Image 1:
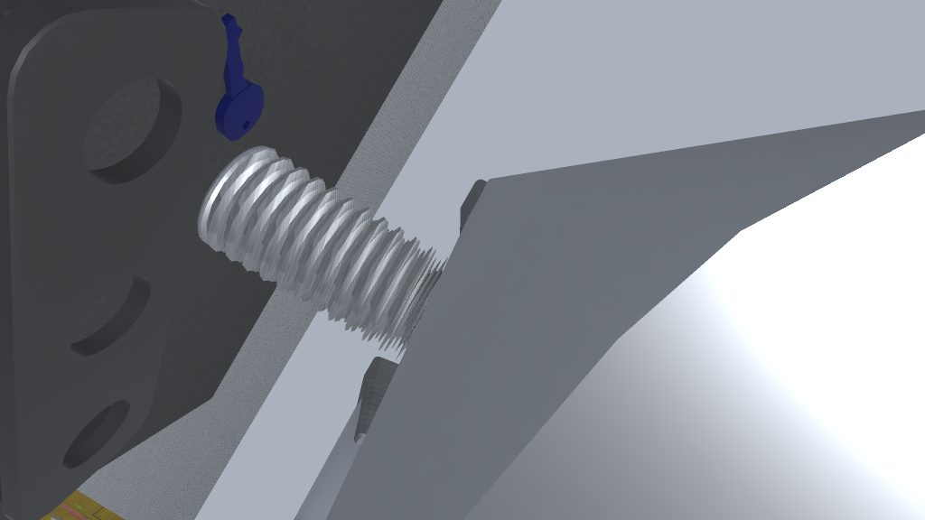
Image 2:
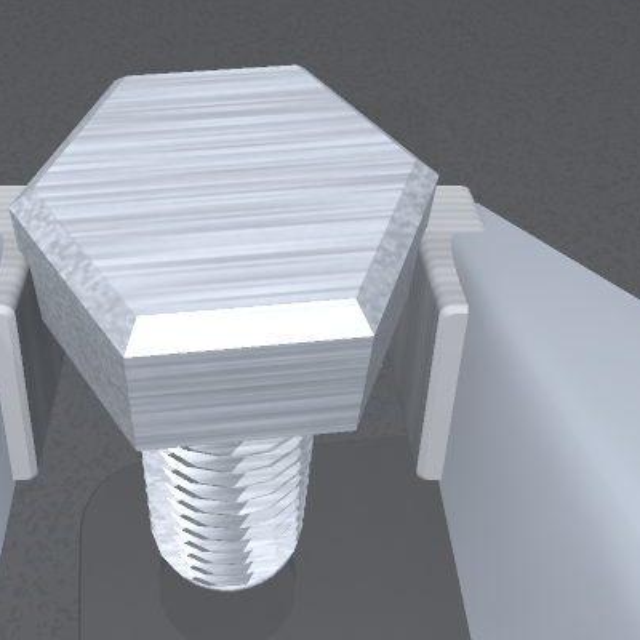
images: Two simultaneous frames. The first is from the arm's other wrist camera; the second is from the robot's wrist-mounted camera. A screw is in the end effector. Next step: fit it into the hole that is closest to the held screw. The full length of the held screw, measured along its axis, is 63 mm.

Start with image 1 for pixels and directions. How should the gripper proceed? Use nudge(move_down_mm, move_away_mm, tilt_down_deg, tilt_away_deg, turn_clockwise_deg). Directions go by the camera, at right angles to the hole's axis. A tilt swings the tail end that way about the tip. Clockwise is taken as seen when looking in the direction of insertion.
nudge(0.0, 0.1, 0, 0, 0)

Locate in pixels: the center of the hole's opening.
(137, 132)

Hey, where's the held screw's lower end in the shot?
(236, 193)

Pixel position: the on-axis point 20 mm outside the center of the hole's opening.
(237, 194)

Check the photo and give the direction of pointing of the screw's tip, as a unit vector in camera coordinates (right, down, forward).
[-0.85, -0.52, 0.00]

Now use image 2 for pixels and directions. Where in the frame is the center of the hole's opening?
(227, 577)

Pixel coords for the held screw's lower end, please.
(227, 517)

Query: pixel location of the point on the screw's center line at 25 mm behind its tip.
(227, 416)

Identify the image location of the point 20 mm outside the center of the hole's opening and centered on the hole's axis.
(227, 516)

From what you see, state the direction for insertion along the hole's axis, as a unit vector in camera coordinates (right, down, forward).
[0.00, 0.71, 0.71]

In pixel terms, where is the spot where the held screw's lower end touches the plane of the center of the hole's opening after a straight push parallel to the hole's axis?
(227, 578)

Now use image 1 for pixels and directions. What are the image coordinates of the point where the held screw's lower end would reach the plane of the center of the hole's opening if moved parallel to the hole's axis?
(136, 132)
